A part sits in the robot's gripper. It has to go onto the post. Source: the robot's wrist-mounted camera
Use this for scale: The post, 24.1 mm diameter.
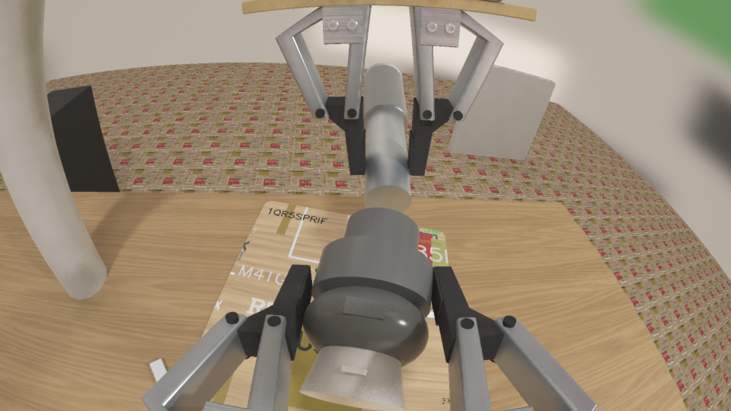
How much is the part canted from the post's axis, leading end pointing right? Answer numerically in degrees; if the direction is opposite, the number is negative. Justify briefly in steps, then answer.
Leading end at (382, 230)
50 mm back along its center line: (364, 336)
If it were straight, that would be at (383, 337)
The difference has a component of 19.3 px left
At about 2.65 px/mm, that's 19.3 / 2.65 = 7.3 mm
Its rear end leans asin(7.3 / 50) = 8° that way, so its leading end points right
=> +8
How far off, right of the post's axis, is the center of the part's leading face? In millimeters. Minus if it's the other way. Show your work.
Leading end at (382, 230), post at (387, 201)
Gap along the axis ≈ 21.2 mm
Pushed straight on, it lands at (382, 195)
Its miss has a component of 5.2 px left
Scale that way ≈ 2.0 px/mm
Offset = 5.2 / 2.0 = 2.6 mm
=> -2.6
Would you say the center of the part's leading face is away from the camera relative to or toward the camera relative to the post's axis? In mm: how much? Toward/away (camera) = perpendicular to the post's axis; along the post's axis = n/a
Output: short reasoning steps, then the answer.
Leading end at (382, 230), post at (387, 201)
Gap along the axis ≈ 21.2 mm
Pushed straight on, it lands at (382, 195)
Its miss has a component of 6.1 px toward the camera
Scale that way ≈ 1.31 px/mm
Offset = 6.1 / 1.31 = 4.7 mm
=> toward, 4.7 mm
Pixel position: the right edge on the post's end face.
(411, 200)
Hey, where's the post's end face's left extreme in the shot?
(364, 202)
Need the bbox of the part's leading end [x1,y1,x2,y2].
[347, 206, 419, 250]
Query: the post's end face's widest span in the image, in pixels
47 px
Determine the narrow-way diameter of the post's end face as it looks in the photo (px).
31 px
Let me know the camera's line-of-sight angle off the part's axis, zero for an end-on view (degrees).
55°
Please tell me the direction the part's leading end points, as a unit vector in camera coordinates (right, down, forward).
[0.17, -0.76, 0.63]
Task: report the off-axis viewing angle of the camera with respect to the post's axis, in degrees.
50°
